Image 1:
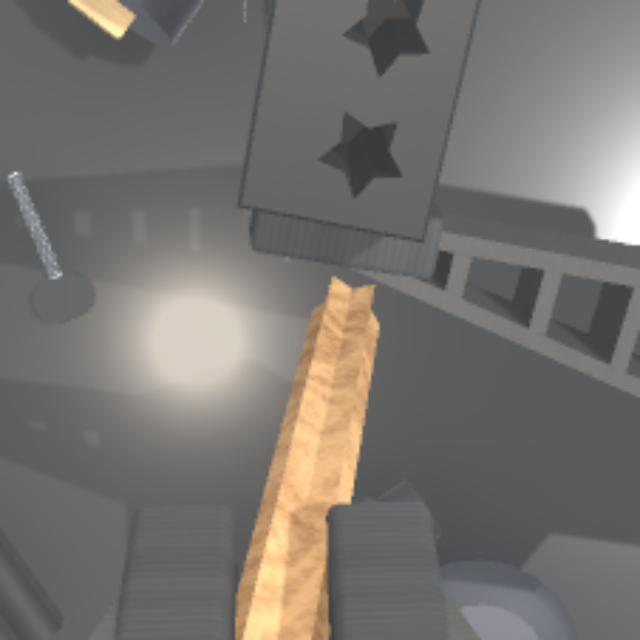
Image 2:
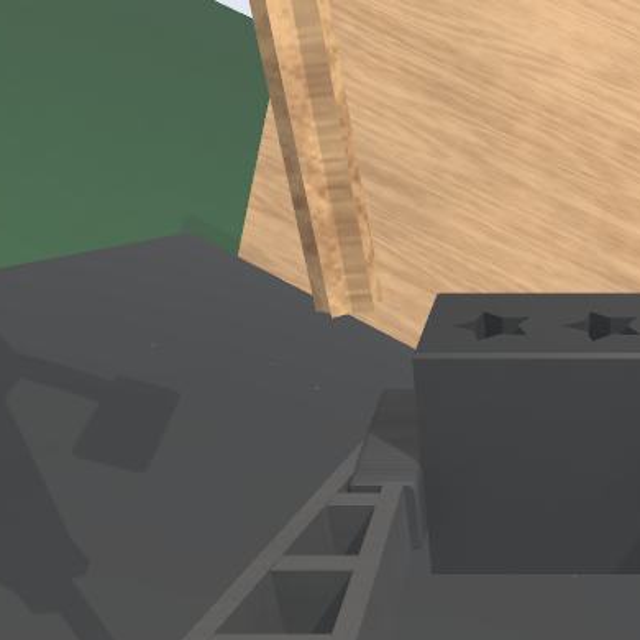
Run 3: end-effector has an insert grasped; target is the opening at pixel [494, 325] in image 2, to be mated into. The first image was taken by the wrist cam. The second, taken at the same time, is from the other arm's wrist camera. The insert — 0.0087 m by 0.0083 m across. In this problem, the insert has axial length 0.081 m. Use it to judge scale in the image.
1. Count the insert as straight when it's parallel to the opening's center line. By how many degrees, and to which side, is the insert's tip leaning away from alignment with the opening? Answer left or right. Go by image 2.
4 degrees, right

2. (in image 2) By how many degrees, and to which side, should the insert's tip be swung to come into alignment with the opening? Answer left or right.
4 degrees, left

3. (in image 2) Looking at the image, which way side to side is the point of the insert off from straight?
Right

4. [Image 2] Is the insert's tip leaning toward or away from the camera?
It's leaning toward the camera.

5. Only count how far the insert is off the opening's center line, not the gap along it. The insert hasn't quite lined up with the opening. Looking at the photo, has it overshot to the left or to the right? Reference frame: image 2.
It has overshot to the left.

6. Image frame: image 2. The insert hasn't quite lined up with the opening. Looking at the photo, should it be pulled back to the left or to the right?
It should be pulled back to the right.
